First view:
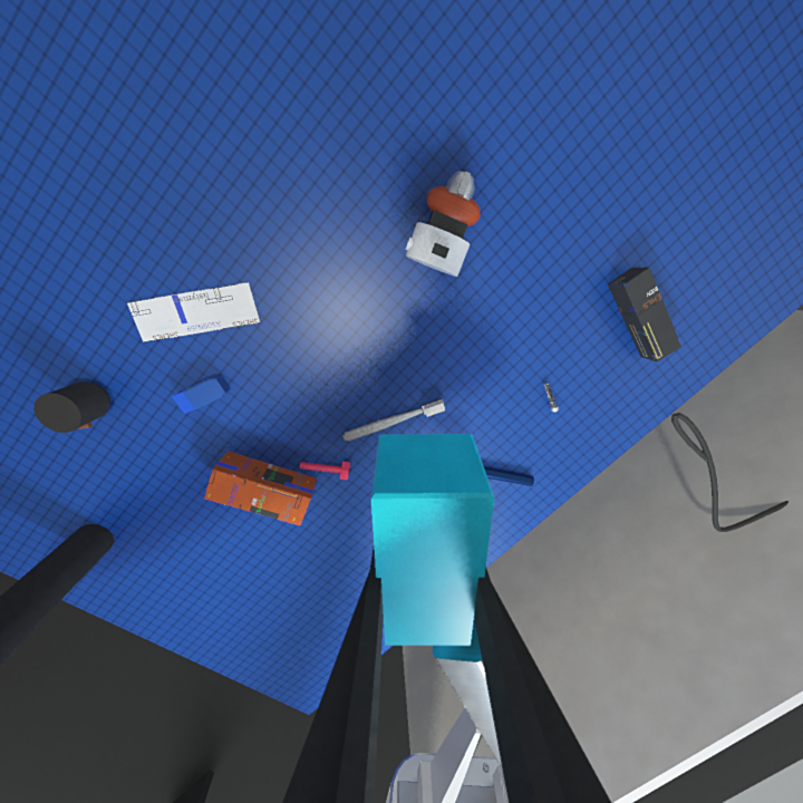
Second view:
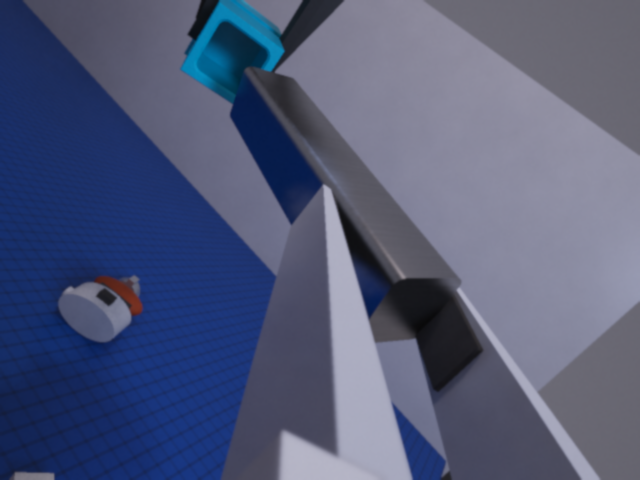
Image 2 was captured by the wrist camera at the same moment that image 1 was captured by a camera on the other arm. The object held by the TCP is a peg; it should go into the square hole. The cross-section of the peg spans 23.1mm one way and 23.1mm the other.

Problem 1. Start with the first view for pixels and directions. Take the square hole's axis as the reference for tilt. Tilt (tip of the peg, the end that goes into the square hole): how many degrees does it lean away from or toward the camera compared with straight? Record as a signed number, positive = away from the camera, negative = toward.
-4.6°
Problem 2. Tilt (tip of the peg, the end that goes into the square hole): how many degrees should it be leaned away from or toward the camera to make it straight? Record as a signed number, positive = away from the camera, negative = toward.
4.6°
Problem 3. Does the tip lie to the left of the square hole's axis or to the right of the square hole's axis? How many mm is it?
15.3 mm right
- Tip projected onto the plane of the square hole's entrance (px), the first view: (462, 600)
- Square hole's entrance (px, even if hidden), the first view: (425, 605)
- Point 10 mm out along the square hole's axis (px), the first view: (424, 620)
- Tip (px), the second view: (263, 99)
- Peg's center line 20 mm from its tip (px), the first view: (472, 655)
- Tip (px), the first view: (459, 631)
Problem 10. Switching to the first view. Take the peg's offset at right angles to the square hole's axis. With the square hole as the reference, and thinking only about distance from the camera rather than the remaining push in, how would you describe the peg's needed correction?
Closer to the camera
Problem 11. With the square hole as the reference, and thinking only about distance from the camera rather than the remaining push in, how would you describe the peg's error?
Further from the camera than the target
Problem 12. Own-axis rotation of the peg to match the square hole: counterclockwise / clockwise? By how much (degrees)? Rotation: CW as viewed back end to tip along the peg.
15.3° clockwise
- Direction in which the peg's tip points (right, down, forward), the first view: [-0.36, -0.84, -0.41]
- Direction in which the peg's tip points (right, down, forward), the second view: [-0.40, -0.65, 0.65]
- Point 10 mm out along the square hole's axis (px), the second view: (232, 65)
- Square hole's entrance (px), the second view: (232, 60)
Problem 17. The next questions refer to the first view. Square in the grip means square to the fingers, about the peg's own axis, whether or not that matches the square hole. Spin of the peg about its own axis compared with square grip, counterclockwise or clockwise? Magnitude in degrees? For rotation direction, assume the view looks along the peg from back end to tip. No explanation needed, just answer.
14.9° counterclockwise
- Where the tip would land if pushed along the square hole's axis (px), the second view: (261, 86)
